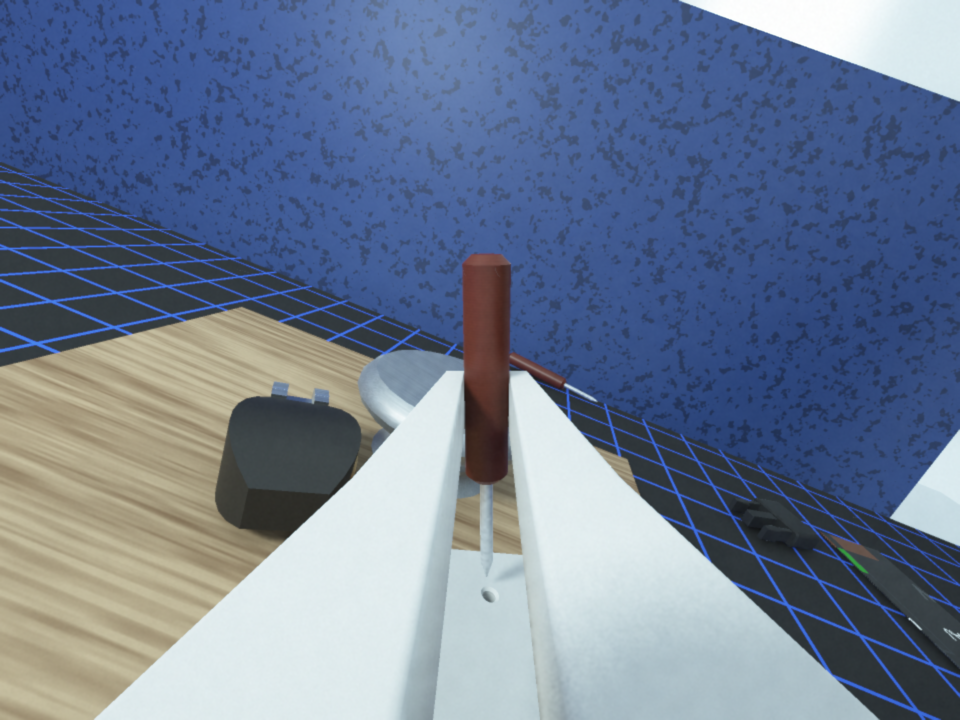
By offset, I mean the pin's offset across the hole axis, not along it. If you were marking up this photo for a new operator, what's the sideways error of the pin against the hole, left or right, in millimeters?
Left, 3 mm

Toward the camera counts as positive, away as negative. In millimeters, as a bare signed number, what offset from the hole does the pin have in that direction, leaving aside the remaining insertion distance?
-2

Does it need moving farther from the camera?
No.

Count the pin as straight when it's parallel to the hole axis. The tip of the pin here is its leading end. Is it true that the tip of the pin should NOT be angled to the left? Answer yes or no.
no

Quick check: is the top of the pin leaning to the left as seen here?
Yes.

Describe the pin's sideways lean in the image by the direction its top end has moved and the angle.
Left, 20°
